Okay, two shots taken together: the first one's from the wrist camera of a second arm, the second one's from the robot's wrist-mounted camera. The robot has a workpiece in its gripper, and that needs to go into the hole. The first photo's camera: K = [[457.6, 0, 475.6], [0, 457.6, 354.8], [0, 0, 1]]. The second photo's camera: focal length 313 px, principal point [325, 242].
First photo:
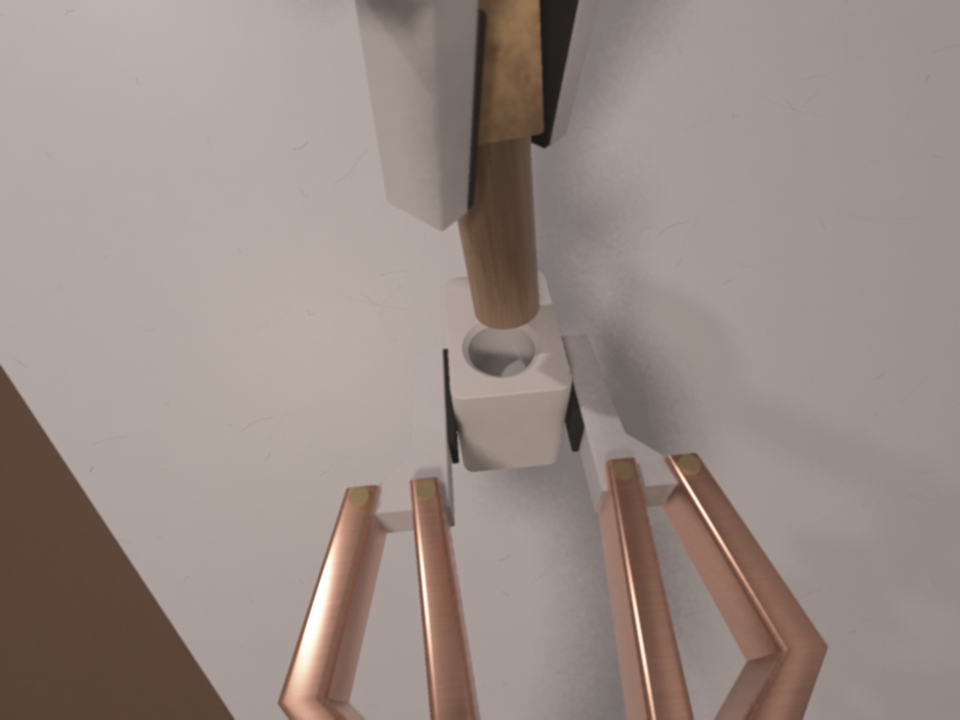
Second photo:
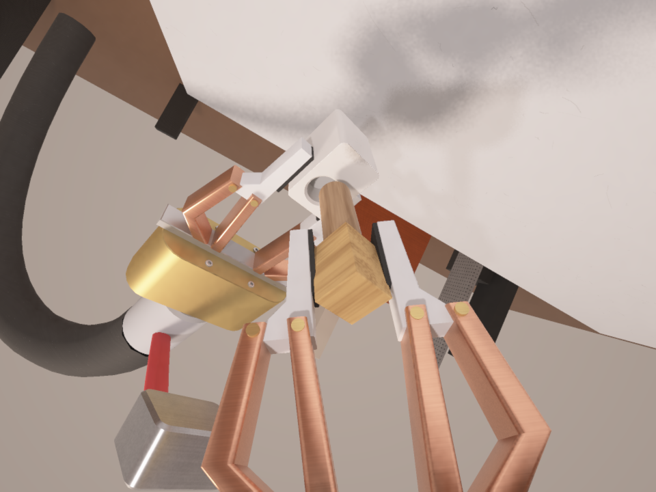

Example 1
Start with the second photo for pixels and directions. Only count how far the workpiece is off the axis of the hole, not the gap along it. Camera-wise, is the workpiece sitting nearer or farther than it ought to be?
nearer
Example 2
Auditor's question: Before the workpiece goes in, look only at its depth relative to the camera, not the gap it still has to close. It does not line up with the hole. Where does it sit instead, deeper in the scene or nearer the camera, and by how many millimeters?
Nearer the camera, 2 mm
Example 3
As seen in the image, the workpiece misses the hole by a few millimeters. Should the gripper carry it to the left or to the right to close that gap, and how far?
To the left, 6 mm
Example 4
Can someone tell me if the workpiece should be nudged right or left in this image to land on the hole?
It should be nudged left.
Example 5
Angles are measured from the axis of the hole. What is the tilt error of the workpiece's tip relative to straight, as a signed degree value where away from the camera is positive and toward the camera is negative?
+7°
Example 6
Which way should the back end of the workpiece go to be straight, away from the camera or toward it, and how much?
Away from the camera, 7 degrees.
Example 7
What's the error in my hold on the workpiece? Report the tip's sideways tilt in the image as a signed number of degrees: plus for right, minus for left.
-2°
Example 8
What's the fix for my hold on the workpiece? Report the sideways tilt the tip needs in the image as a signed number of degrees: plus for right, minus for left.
2°
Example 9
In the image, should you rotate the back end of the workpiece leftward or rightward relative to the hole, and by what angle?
Leftward, 2°
